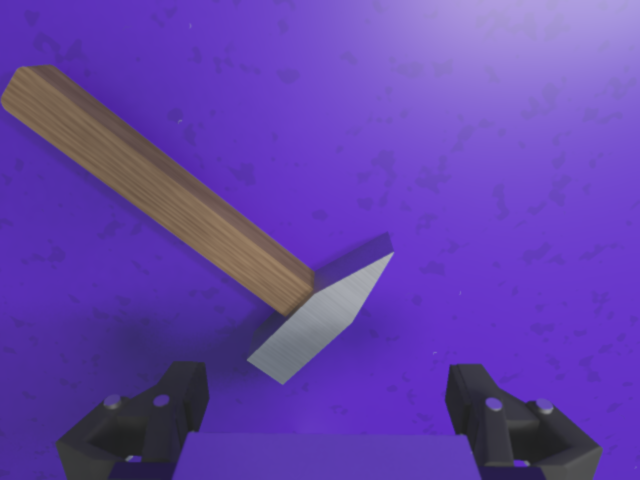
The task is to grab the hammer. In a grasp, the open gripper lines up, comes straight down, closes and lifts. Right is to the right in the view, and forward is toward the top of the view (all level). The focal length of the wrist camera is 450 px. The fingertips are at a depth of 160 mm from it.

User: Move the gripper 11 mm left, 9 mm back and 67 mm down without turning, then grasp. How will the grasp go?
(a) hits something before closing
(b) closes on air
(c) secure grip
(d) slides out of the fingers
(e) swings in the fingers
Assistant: c

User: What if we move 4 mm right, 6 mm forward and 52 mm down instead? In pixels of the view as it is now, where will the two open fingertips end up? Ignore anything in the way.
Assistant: (243, 292) and (430, 293)

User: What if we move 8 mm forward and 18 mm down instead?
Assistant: (217, 329) and (437, 331)

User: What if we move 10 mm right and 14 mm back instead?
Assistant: (238, 410) and (469, 412)

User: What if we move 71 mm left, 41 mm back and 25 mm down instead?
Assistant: (73, 412) and (262, 414)

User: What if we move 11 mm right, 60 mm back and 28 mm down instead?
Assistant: (258, 438) and (439, 440)

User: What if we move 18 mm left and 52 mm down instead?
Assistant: (196, 302) and (380, 303)

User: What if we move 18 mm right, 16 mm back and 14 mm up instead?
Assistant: (256, 446) and (505, 449)
